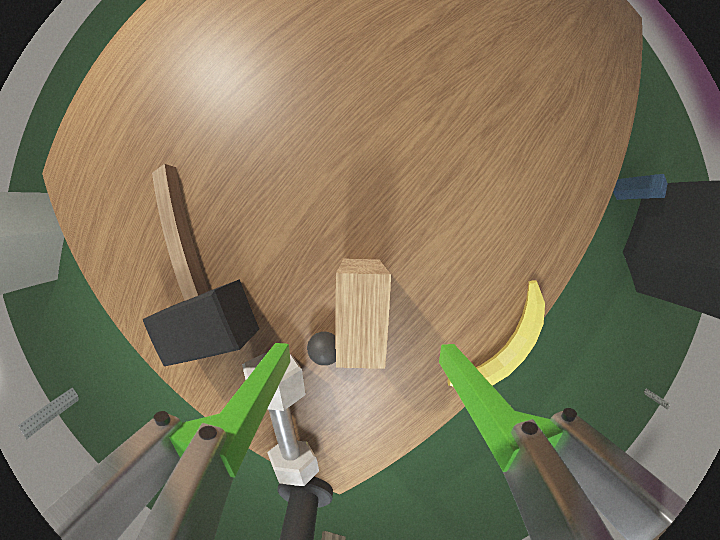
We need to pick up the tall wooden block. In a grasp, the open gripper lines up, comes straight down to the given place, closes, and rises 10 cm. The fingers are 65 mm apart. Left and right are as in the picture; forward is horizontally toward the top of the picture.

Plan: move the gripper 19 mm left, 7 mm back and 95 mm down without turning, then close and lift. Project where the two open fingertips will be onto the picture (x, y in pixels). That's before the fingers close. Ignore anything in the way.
[298, 305] and [379, 307]

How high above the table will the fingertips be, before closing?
49 mm

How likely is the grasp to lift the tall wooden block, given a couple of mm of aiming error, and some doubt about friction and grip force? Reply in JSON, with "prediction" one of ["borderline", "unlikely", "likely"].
{"prediction": "unlikely"}
